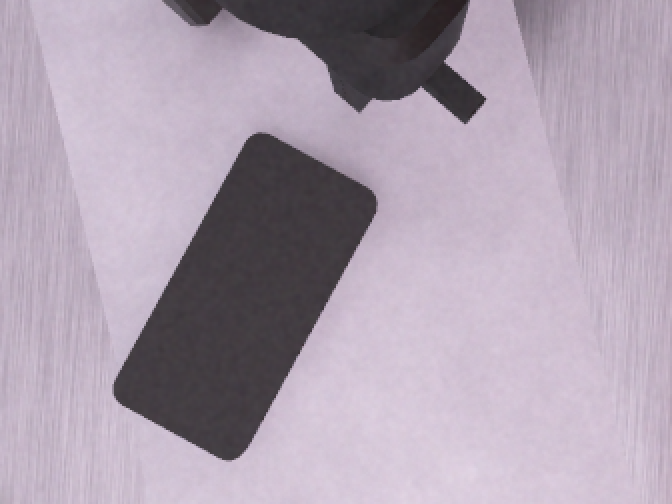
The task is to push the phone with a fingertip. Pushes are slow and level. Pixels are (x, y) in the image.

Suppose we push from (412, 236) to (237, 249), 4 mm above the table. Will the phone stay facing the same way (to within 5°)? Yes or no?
No
